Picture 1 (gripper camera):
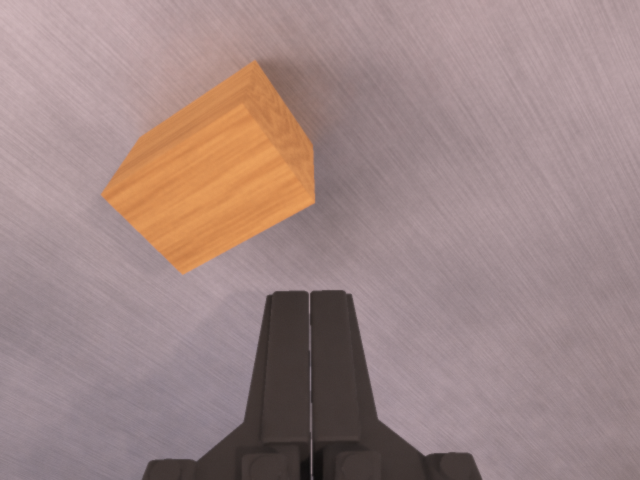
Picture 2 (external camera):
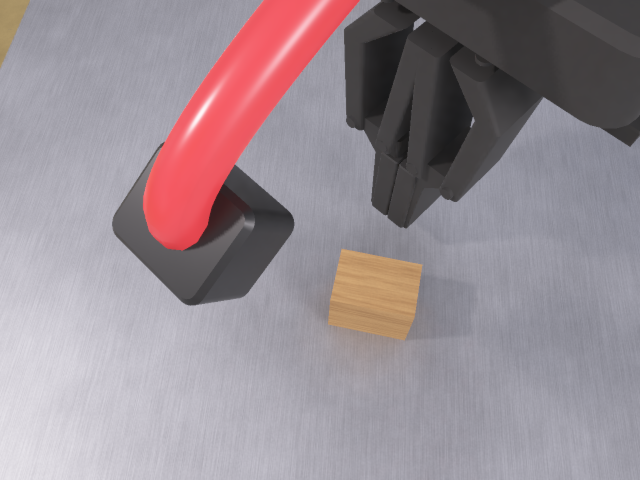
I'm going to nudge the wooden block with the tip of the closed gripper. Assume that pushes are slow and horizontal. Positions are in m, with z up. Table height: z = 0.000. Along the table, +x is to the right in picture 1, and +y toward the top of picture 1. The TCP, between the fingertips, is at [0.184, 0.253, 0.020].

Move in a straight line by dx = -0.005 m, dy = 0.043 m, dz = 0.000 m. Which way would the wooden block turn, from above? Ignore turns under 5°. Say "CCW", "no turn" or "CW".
CCW

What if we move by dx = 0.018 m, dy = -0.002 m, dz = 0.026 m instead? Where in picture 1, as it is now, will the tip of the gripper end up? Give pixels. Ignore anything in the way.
[397, 427]
